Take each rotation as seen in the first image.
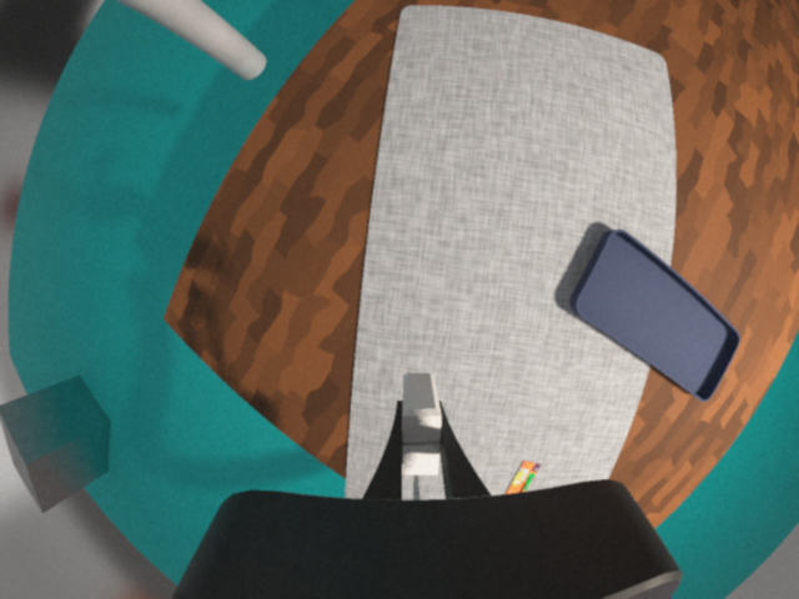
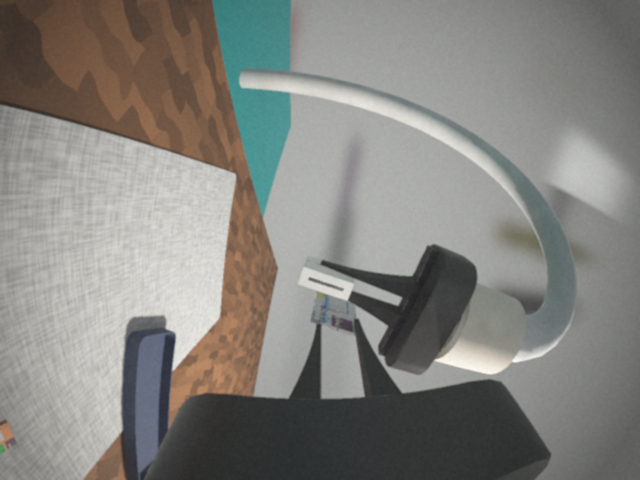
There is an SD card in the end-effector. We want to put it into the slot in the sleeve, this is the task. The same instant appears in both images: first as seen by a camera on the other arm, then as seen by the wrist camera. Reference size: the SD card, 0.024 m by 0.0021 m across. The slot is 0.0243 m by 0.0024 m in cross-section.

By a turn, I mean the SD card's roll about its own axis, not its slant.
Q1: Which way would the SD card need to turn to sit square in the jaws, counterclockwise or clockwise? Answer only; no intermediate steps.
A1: clockwise
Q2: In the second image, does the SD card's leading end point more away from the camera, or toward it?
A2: away
